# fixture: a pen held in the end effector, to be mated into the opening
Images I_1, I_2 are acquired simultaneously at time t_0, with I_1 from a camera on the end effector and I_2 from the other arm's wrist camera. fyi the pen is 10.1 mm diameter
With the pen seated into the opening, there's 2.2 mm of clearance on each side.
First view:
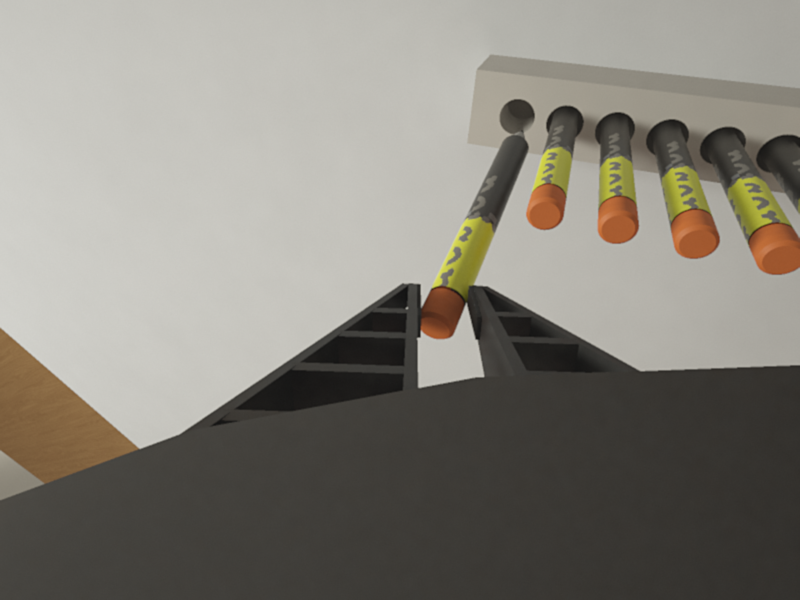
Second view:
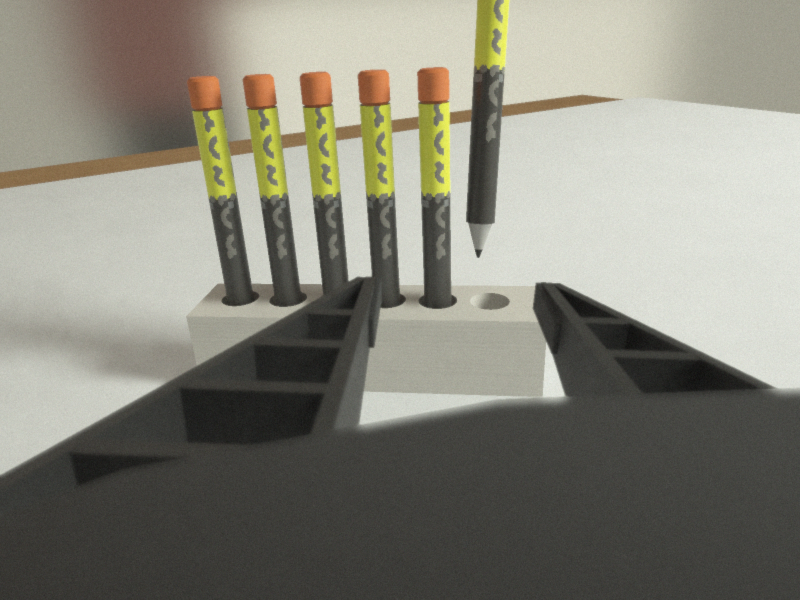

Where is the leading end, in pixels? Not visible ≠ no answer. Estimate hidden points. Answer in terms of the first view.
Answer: (522, 131)
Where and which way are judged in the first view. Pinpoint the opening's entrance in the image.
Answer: (516, 117)
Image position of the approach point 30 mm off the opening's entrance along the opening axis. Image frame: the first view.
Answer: (505, 142)
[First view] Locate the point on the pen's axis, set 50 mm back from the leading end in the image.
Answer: (488, 206)
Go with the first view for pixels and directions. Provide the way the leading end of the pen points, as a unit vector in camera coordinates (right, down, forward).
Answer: [0.37, -0.70, 0.61]
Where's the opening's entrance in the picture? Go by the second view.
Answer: (489, 301)
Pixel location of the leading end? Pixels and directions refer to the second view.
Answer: (478, 257)
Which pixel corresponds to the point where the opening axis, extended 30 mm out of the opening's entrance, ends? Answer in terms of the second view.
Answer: (491, 222)
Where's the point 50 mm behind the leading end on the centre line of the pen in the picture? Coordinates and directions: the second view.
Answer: (486, 110)
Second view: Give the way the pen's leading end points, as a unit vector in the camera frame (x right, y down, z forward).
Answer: [-0.02, 0.96, 0.28]
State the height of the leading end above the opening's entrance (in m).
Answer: 0.017 m
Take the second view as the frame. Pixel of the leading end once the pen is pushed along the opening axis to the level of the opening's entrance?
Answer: (477, 301)
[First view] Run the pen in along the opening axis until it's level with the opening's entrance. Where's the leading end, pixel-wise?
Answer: (527, 117)
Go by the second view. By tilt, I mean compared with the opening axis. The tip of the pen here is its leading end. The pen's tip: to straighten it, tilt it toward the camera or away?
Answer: Away, by 9°.
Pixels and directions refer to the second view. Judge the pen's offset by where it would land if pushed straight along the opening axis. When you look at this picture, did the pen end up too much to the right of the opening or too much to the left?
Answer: left
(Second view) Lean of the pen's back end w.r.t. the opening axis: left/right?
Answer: right
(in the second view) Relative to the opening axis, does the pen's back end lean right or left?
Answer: right
